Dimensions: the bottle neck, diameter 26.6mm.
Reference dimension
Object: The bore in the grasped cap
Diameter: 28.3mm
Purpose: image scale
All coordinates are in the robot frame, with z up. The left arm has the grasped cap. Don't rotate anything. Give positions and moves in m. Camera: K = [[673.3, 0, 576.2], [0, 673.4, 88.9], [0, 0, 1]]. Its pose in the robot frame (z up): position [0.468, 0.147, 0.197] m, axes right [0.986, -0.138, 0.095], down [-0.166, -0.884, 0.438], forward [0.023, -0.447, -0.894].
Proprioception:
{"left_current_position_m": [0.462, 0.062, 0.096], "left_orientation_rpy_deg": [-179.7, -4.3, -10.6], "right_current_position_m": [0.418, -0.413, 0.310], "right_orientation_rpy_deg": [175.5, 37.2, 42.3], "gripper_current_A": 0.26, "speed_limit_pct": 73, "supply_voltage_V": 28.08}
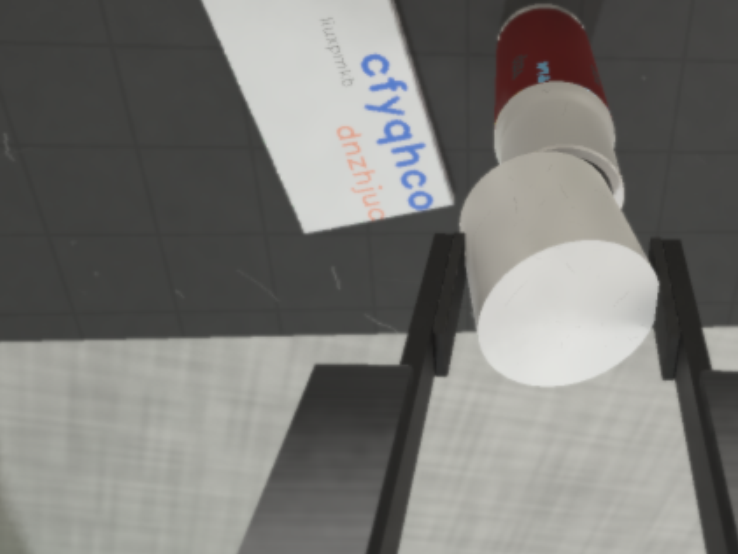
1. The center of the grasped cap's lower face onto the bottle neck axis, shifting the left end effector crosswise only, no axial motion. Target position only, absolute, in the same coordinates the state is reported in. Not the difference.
[0.468, 0.061, 0.096]
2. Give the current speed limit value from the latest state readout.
73%
